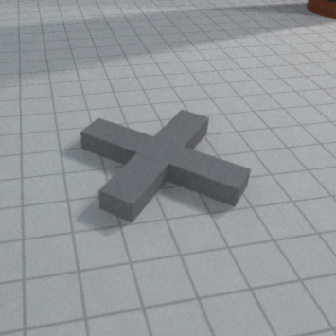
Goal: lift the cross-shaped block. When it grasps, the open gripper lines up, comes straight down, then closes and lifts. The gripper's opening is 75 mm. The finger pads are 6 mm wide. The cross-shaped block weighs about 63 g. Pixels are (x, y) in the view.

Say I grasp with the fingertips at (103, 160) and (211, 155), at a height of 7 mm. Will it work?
Yes
